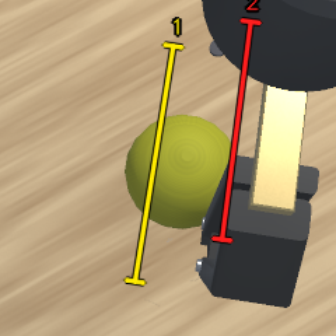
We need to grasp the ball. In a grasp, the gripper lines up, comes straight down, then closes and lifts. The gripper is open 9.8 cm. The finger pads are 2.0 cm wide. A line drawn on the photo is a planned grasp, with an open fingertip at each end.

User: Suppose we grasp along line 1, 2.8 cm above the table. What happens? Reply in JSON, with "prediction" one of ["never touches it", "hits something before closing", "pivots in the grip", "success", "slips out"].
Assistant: {"prediction": "success"}
